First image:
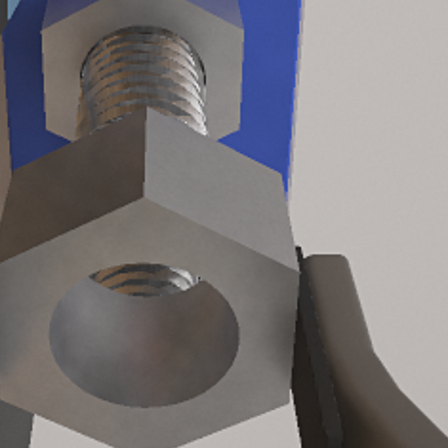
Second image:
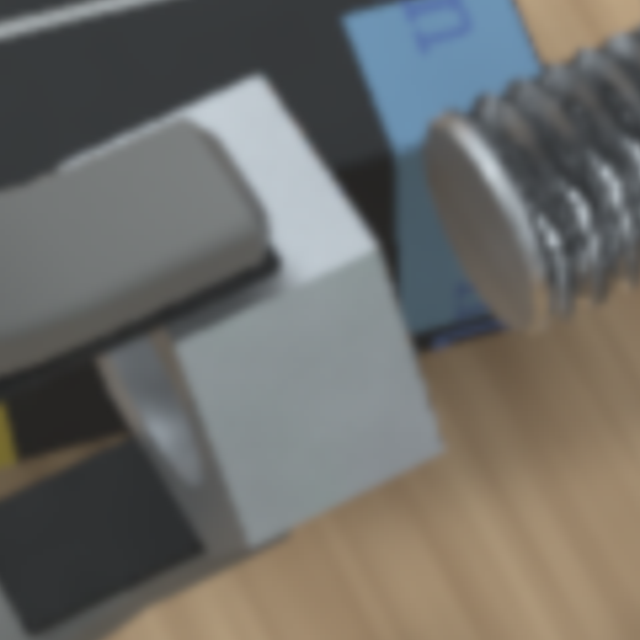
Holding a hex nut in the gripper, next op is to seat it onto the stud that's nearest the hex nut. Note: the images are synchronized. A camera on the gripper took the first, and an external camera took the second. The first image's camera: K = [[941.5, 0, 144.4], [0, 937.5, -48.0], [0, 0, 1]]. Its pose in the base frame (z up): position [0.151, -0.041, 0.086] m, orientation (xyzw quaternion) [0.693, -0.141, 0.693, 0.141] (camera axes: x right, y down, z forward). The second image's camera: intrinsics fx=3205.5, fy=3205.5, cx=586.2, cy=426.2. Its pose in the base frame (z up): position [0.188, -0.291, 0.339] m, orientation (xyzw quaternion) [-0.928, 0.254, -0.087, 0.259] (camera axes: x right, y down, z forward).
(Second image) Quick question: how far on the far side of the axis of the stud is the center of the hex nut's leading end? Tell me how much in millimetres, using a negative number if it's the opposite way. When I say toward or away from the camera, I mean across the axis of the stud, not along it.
0
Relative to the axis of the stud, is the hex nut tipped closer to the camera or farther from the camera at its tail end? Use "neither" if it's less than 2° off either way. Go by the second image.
neither
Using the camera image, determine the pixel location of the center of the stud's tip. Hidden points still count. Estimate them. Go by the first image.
[142, 179]
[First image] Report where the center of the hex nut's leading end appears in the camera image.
[146, 232]
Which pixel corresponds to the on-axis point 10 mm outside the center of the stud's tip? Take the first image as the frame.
[142, 219]
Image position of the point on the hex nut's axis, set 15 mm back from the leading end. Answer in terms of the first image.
[144, 307]
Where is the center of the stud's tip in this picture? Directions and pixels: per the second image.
[477, 229]
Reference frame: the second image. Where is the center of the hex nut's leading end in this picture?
[331, 277]
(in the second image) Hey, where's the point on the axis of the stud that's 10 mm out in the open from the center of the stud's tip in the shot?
[387, 272]
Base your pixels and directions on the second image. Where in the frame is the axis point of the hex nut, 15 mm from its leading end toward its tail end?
[191, 344]
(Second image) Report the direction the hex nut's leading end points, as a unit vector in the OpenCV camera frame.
[0.86, -0.43, 0.28]
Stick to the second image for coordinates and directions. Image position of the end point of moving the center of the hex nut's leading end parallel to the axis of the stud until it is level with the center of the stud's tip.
[468, 213]
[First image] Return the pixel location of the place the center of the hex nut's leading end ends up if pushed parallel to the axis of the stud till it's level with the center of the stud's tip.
[146, 171]
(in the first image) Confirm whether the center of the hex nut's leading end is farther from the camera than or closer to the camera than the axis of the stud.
closer
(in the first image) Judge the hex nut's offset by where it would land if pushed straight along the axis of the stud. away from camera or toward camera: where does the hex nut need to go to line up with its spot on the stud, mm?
away from camera, 2 mm
